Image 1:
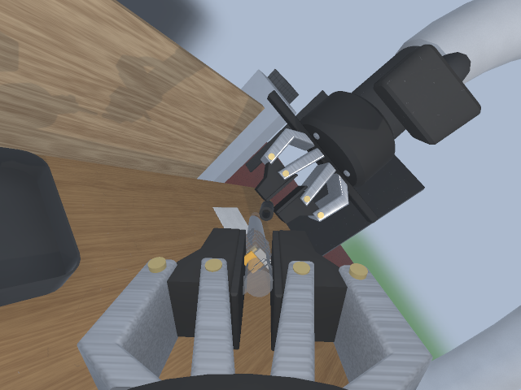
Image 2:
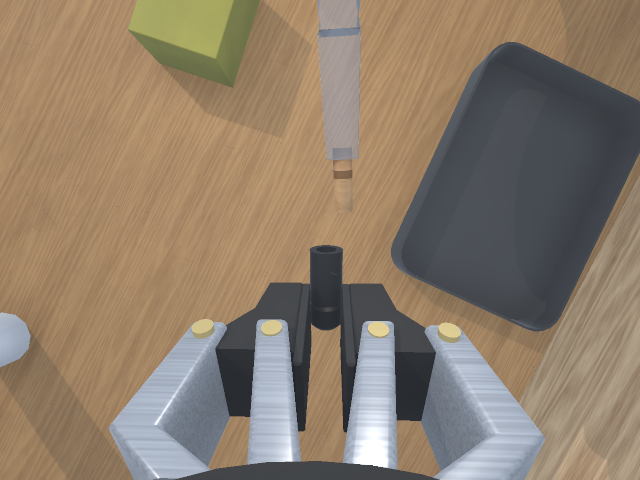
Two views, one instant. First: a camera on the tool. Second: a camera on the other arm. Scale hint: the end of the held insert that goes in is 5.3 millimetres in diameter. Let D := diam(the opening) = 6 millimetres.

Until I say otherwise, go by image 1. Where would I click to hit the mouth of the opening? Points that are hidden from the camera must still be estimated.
(266, 213)

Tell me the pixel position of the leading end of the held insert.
(255, 216)

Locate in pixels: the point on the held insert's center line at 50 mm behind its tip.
(256, 242)

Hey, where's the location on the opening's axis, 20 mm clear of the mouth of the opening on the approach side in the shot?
(264, 222)

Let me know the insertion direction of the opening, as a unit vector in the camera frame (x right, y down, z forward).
[0.07, -0.17, 0.98]

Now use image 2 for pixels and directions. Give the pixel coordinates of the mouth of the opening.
(326, 249)

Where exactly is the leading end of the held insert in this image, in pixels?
(343, 211)

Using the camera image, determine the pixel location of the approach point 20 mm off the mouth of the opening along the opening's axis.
(326, 178)

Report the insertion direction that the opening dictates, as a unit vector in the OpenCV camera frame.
[0.00, 0.97, 0.25]

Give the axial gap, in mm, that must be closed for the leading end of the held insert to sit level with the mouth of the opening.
10.5 mm

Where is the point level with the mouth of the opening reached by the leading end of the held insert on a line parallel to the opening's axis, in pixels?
(343, 245)

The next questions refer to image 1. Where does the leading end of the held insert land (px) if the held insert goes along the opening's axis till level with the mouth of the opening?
(256, 212)

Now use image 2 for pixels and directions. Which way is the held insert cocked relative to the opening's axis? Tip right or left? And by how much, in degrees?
Right, 3°

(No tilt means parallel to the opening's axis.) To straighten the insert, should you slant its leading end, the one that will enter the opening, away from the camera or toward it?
toward

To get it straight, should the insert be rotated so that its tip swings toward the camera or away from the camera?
Toward the camera

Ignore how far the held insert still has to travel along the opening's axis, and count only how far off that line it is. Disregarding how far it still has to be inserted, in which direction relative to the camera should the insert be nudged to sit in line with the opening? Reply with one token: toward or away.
toward

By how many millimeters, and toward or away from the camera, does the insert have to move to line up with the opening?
4.0 mm toward the camera.

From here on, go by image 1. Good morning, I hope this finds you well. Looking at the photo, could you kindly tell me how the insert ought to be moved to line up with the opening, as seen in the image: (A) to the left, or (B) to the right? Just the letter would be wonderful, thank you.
B

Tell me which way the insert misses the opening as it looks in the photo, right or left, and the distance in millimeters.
Left, 6.3 millimeters
